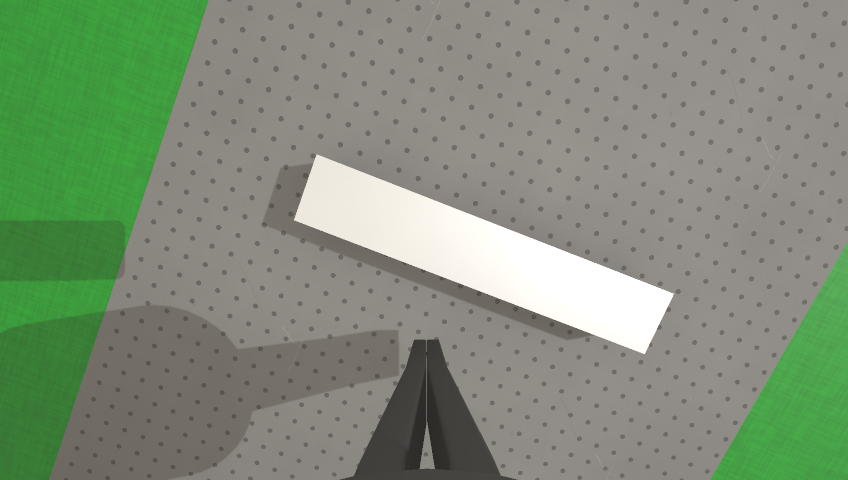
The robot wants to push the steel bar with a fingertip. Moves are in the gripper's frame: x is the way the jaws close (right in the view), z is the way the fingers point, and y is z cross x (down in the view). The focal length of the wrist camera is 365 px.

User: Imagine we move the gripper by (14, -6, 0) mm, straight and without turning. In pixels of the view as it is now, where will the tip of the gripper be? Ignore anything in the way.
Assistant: (460, 351)

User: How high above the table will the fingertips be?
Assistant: 20 mm

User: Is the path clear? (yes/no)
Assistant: yes
